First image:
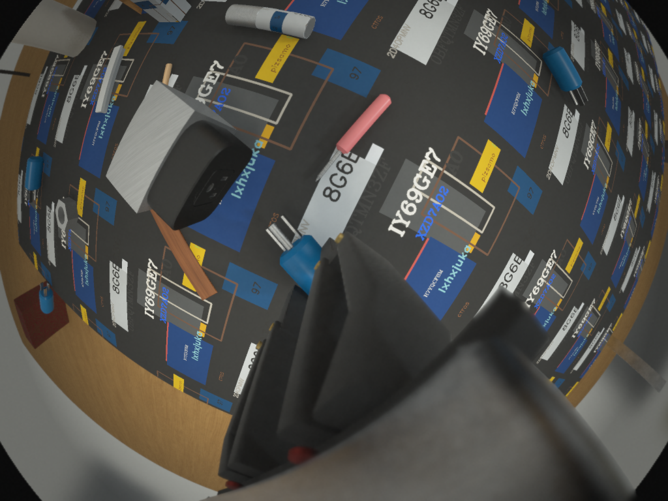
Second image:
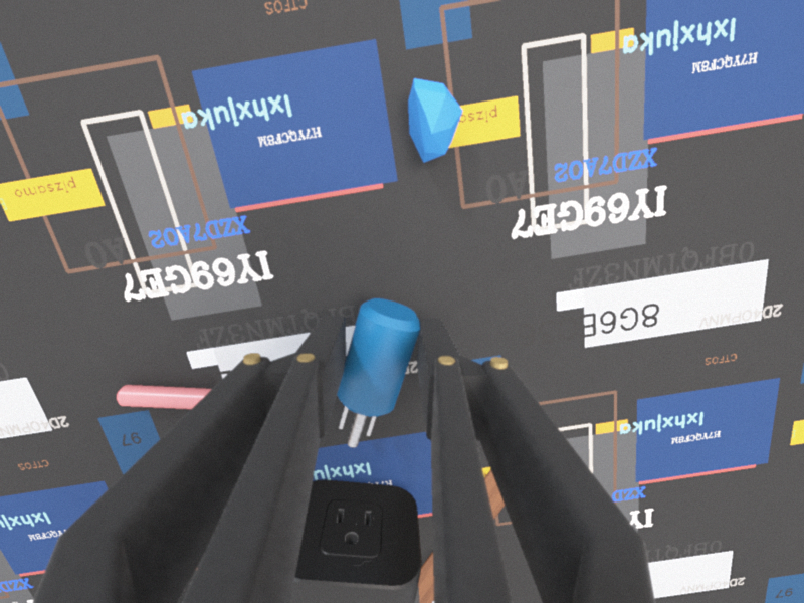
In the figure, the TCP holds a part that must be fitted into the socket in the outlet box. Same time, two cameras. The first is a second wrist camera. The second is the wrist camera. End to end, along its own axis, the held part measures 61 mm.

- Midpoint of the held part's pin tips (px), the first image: (272, 223)
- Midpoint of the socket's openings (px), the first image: (214, 187)
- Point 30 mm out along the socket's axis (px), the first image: (251, 219)
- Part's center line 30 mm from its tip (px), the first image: (304, 259)
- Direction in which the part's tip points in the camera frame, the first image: [-0.62, -0.75, -0.24]
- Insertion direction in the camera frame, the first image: [-0.74, -0.64, -0.20]
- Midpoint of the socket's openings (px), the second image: (352, 526)
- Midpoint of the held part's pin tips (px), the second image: (353, 435)
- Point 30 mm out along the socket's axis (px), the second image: (359, 470)
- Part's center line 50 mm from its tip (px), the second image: (385, 333)
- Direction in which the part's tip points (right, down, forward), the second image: [-0.29, 0.92, 0.26]
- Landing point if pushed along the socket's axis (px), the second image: (345, 509)
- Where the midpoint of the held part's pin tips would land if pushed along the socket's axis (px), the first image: (224, 181)
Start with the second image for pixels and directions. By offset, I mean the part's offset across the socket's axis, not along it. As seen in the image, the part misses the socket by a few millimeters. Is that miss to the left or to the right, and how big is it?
To the left, 4.3 mm
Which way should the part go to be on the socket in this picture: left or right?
right
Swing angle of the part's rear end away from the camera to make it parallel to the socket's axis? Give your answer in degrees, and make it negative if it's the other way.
0.0
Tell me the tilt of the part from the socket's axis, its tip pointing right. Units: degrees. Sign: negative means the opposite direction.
-9.4
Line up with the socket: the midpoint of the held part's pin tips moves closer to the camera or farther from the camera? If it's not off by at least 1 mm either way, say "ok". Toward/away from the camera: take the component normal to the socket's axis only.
Closer
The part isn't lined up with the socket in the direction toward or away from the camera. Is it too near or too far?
Too far
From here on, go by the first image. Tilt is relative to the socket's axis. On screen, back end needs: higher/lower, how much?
Higher, 8.9°
